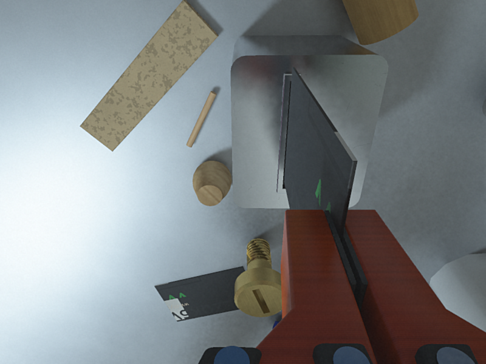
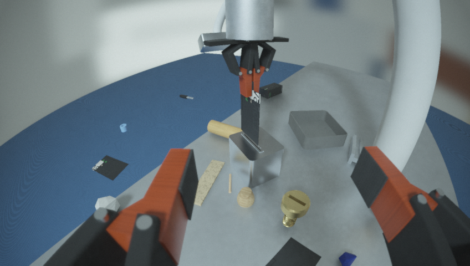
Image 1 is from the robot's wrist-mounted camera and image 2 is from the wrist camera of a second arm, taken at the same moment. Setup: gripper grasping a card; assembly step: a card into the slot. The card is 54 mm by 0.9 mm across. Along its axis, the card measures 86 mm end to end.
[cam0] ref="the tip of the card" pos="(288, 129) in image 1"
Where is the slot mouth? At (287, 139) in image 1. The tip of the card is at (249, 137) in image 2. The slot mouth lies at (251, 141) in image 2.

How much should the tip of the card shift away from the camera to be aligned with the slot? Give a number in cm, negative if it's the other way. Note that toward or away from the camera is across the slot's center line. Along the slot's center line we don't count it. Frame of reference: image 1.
0.70

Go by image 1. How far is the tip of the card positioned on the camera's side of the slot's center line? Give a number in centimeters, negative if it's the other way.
0.70

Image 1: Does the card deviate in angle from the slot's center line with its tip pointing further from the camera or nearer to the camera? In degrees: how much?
Further, 1°
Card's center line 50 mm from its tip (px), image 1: (307, 186)
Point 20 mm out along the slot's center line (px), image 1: (293, 159)
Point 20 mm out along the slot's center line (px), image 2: (252, 131)
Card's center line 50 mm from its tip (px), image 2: (249, 110)
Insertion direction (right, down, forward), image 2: [0.02, 0.83, 0.56]
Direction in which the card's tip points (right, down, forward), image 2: [0.03, 0.84, 0.54]
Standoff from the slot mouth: 0.49 cm
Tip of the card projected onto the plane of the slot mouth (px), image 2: (249, 139)
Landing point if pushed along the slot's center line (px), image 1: (287, 125)

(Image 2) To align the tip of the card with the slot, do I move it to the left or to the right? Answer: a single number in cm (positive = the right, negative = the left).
0.44

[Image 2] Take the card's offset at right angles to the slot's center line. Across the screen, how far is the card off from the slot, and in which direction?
4.4 mm to the left

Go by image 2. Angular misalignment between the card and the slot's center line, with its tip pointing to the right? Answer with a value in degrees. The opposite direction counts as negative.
1

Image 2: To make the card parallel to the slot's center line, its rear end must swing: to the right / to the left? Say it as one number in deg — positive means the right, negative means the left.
1
